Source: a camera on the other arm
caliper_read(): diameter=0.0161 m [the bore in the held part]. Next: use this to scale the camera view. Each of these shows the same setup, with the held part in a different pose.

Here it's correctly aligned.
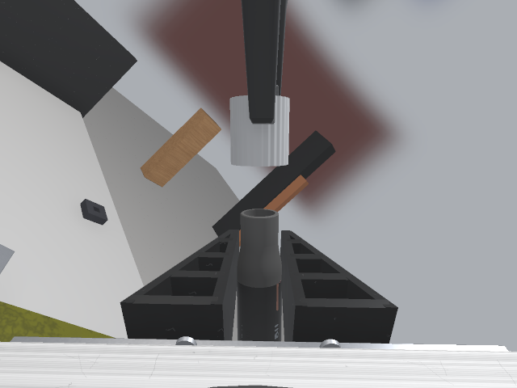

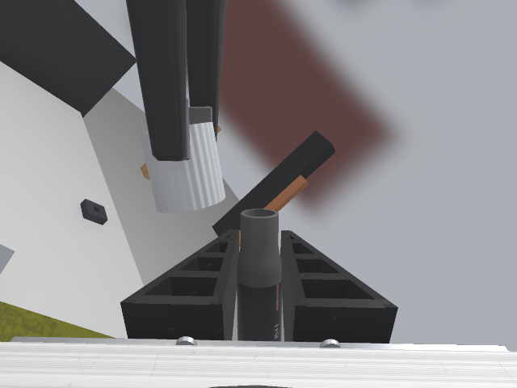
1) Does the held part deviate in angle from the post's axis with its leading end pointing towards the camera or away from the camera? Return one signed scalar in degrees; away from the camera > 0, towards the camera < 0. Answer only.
3
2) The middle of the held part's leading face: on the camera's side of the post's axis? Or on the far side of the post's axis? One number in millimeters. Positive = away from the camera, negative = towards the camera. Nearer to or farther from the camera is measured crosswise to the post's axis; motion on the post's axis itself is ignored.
-19
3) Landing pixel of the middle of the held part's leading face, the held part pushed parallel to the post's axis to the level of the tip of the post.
(192, 227)

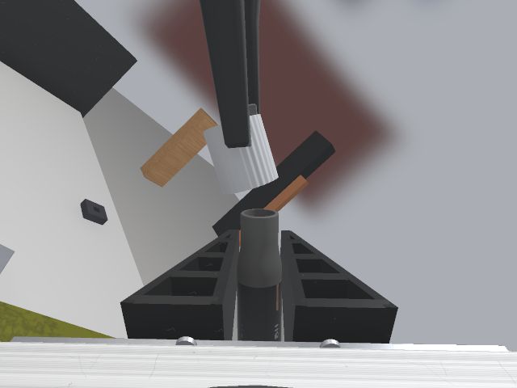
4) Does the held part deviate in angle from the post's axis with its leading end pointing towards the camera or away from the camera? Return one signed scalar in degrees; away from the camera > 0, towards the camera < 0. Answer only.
0
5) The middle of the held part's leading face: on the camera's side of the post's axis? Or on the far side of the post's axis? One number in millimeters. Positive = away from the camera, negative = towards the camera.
-2
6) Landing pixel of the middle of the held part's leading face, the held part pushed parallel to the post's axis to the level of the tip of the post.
(250, 214)

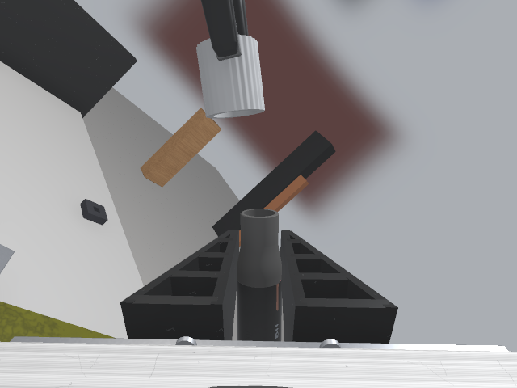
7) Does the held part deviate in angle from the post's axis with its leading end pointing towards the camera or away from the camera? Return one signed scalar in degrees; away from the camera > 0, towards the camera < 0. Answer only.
-2
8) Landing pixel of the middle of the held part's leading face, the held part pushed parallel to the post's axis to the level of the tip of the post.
(236, 212)

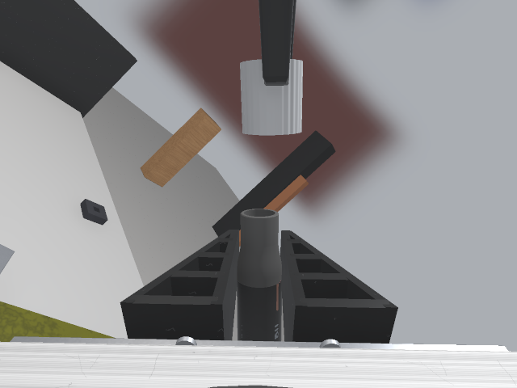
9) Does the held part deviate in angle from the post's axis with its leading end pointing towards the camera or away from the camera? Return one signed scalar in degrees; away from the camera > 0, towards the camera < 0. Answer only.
7
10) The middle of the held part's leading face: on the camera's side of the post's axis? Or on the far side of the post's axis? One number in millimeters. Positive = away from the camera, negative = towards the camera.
-1
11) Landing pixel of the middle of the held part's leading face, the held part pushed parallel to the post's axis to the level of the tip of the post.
(271, 213)

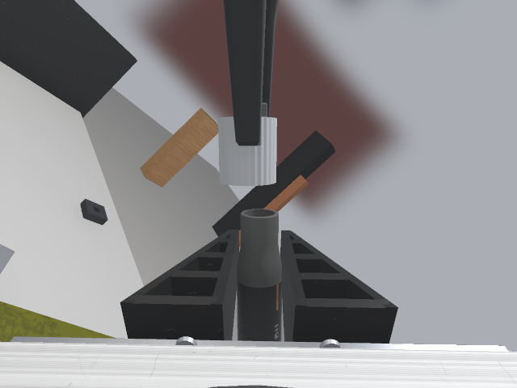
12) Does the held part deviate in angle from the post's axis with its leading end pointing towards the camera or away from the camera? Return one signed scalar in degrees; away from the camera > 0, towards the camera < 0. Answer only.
0
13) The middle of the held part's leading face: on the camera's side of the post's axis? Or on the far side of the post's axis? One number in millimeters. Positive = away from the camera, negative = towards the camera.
1
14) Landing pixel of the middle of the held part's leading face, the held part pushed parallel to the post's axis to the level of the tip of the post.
(248, 212)

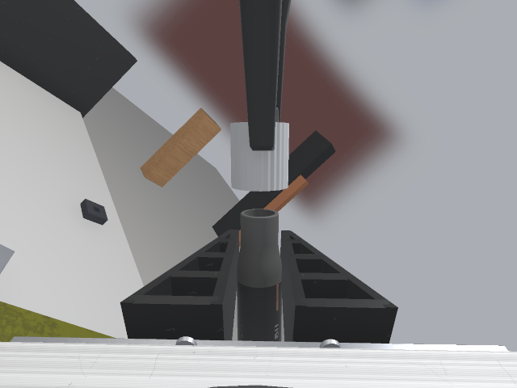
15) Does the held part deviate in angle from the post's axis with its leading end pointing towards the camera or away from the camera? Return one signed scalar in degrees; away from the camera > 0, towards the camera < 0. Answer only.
0
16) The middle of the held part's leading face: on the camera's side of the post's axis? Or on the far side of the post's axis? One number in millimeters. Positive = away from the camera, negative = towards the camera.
0
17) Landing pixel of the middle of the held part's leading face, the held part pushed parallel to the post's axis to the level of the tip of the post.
(259, 212)

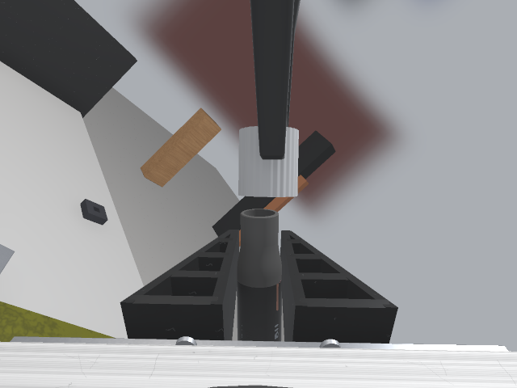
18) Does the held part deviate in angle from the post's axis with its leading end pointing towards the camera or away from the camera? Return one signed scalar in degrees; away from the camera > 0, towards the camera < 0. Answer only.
-8
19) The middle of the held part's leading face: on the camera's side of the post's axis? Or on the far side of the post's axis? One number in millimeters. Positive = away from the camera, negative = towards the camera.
-5
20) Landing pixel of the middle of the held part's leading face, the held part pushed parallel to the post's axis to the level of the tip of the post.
(267, 216)
